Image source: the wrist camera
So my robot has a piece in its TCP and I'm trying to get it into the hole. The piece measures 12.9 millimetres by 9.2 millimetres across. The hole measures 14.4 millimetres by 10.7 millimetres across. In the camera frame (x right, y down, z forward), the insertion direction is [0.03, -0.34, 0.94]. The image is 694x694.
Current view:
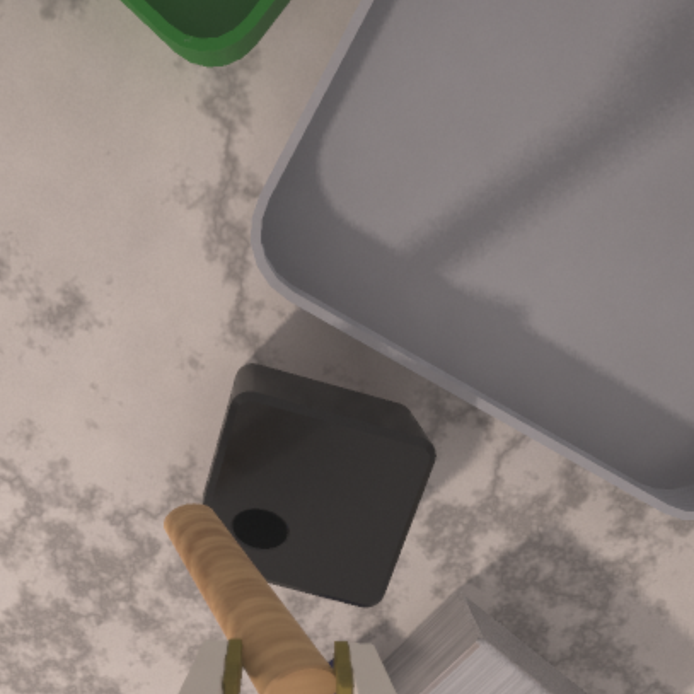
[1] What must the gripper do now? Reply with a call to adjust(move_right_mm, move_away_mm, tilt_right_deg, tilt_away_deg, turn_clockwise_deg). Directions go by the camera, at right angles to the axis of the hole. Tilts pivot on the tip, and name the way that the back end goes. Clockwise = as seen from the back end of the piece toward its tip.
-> adjust(17.6, 5.7, -20, 2, 15)
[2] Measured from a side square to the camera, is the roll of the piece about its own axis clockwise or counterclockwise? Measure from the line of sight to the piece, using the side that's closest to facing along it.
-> clockwise
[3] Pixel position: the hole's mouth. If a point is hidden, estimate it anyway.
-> (260, 530)
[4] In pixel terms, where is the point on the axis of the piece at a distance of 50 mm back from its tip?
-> (258, 625)
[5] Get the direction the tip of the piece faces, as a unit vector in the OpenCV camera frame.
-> [-0.31, -0.34, 0.89]
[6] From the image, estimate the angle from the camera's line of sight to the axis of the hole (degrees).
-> 23 degrees
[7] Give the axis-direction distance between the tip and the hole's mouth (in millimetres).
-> 13.3 mm
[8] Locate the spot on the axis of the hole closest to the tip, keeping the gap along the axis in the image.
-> (259, 552)
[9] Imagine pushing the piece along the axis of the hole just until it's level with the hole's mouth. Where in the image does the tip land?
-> (194, 500)
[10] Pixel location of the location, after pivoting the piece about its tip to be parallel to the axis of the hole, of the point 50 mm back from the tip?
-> (163, 629)
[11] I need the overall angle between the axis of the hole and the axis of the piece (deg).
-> 20 degrees
